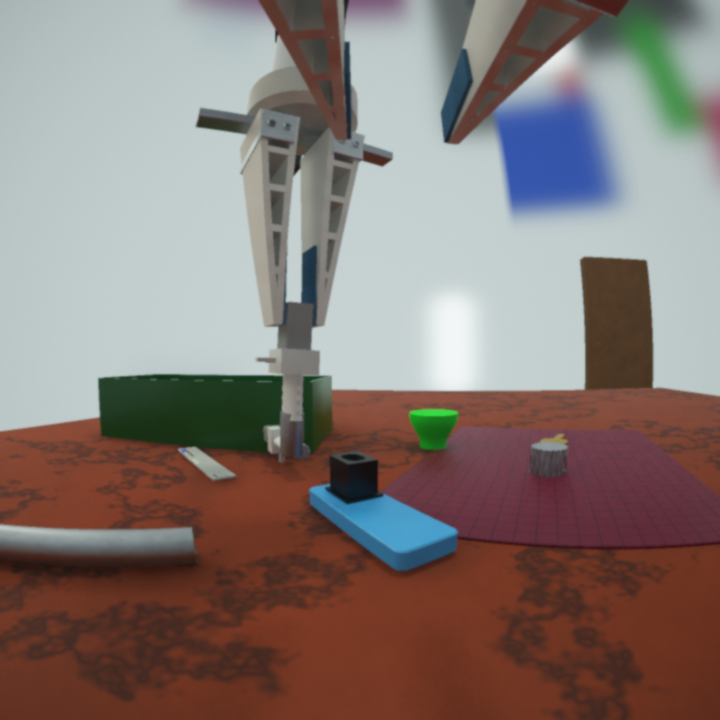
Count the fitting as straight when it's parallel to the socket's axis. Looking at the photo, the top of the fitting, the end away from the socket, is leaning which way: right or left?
right

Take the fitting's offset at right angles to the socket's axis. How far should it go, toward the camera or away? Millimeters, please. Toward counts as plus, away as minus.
-10.3 mm

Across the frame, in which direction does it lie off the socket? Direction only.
left
